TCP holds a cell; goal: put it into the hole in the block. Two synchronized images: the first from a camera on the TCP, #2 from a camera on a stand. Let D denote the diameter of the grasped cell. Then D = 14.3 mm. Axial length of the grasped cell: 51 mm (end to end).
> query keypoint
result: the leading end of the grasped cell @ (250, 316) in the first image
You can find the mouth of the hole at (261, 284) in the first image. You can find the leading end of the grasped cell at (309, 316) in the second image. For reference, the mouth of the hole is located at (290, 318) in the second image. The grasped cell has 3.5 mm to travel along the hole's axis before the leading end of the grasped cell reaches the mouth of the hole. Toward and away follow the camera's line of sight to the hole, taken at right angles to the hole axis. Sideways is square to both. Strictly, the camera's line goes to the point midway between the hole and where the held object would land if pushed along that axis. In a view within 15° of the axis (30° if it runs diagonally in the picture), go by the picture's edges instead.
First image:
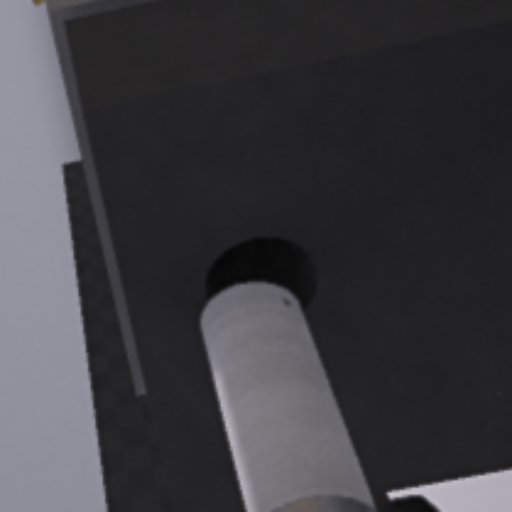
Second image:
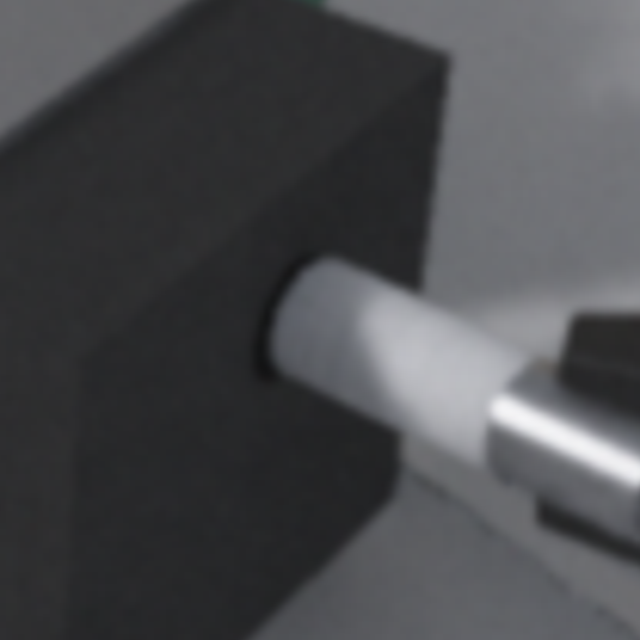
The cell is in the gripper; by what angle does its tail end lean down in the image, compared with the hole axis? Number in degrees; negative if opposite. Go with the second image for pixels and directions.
3

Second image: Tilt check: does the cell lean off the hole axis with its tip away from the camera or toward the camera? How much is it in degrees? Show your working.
Tip at (309, 316)
30 mm back along its center line: (520, 416)
If it were straight, that would be at (537, 410)
The difference has a component of 10.8 px toward the camera
At about 2.9 px/mm, that's 10.8 / 2.9 = 3.7 mm
Its tail end leans asin(3.7 / 30) = 7° that way, so its tip points away from the camera
Answer: Away, 7 degrees

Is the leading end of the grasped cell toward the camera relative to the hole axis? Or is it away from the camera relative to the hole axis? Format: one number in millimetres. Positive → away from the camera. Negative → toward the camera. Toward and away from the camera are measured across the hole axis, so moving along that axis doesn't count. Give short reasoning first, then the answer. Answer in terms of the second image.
The second image: tip at (309, 316), hole at (290, 318)
The first image: tip at (250, 316), hole at (261, 284)
Let g be the gap along the axis, d the offset away from the second image's camera, and s the offset downward in the second image
s ≈ -1.1 mm
In the second image it looks 1.9 mm out along the axis: 0.92 g + 0.39 d = 1.9
In the first image it looks 3.4 mm out along the axis: 0.68 g - 0.48 d + 0.55 s = 3.4
Solving: g = 3.5 mm, d = -3.4 mm
Answer: -3.4

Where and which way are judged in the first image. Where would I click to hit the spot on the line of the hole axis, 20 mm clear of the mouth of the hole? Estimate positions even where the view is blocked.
(307, 394)

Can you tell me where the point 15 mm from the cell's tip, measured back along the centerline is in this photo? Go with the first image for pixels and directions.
(279, 412)

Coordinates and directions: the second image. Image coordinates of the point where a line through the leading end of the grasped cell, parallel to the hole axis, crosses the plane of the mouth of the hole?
(283, 305)

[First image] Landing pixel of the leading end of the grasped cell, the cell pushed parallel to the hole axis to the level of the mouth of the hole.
(243, 299)
